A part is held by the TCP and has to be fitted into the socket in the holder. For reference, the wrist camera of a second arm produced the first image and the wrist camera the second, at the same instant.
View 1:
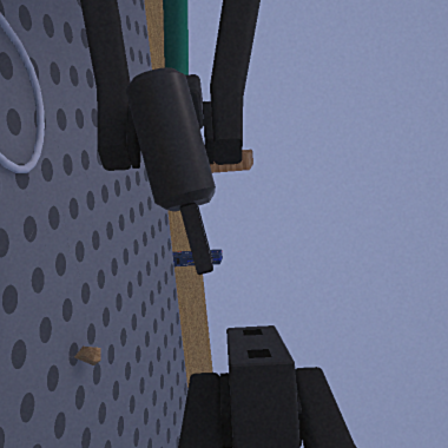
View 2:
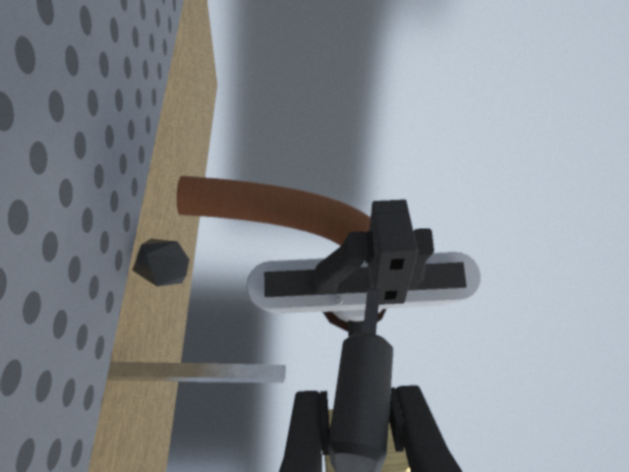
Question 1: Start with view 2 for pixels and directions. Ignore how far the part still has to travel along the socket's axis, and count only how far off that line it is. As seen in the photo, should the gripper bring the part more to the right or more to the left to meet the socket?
It should bring it more to the right.

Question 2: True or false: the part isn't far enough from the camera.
True

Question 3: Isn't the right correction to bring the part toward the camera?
No

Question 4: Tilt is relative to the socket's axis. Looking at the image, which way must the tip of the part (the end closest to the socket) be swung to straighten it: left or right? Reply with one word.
left

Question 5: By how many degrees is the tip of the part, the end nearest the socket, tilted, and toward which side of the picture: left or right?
12° to the right

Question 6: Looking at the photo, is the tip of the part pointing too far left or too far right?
It's pointing too far right.
